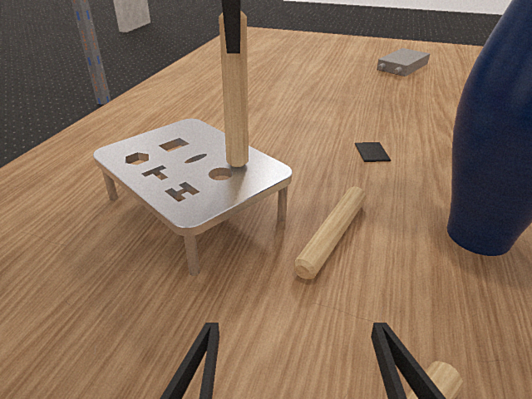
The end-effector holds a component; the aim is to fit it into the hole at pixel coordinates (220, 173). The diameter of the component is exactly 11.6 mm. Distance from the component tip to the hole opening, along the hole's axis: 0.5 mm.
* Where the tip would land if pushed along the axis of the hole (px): (237, 164)
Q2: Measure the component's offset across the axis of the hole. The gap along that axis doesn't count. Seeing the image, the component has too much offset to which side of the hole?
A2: The right
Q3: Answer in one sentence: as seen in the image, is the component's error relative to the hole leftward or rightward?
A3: Its error is rightward.
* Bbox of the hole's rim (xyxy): [208, 167, 232, 180]
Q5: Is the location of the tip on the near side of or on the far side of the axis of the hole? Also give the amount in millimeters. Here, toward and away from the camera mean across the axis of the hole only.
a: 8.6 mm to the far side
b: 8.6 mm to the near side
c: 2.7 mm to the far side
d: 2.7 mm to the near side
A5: a
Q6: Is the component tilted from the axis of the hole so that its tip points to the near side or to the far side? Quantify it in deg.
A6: 0°
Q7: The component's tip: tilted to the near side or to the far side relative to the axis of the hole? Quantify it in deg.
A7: 0°
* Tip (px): (237, 163)
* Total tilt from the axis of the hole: 0°
